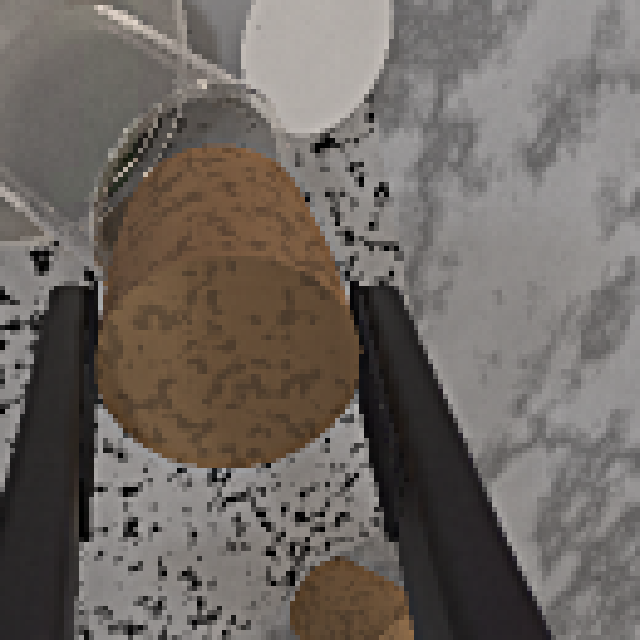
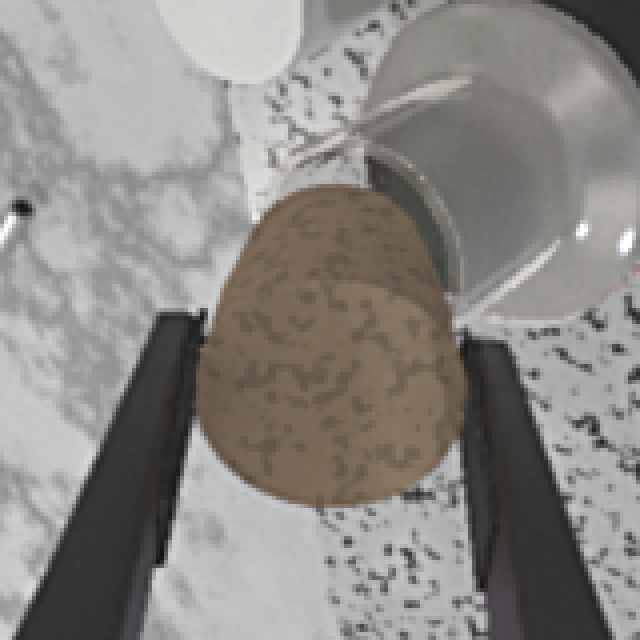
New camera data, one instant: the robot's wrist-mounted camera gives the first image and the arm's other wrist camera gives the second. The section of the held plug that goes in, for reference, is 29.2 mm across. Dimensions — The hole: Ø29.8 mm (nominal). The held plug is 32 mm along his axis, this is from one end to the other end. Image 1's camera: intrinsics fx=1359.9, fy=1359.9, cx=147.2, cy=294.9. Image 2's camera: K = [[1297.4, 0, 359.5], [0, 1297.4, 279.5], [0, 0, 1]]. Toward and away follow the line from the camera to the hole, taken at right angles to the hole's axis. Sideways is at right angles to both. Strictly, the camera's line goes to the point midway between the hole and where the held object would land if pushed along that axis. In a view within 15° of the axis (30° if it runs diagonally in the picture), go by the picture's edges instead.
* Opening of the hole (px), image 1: (193,196)
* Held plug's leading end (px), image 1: (216,226)
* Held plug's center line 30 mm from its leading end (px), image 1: (227,357)
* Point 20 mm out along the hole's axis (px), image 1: (283,259)
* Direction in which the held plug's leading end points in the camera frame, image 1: [0.00, -0.56, 0.83]
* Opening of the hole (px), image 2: (356,253)
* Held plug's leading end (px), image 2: (335,267)
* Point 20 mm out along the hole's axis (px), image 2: (269,306)
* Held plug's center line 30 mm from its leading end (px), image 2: (331,390)
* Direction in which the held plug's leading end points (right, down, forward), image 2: [0.00, -0.48, 0.88]
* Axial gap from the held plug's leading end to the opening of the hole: 7 mm
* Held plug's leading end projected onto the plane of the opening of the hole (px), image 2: (363,250)
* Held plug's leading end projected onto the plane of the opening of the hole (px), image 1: (186,204)
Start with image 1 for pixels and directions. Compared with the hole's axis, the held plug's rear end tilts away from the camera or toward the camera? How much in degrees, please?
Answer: Toward, 25.3°
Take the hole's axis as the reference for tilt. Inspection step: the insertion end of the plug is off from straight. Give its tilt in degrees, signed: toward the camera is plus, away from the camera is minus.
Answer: -25.3°
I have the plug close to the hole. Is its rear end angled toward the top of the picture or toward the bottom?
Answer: Bottom
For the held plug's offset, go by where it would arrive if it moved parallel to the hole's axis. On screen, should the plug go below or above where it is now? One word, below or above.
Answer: above
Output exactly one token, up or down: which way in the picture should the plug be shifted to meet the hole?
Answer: up
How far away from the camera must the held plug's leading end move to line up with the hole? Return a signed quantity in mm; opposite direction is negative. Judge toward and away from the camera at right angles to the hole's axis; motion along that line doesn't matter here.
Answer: 0
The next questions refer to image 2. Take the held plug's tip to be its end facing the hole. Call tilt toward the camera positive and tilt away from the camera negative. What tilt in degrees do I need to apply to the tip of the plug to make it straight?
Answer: +25.2°
